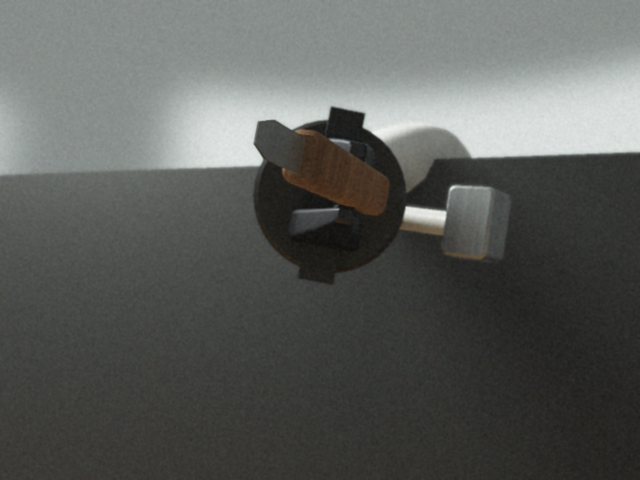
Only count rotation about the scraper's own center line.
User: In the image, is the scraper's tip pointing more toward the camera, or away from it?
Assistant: Toward
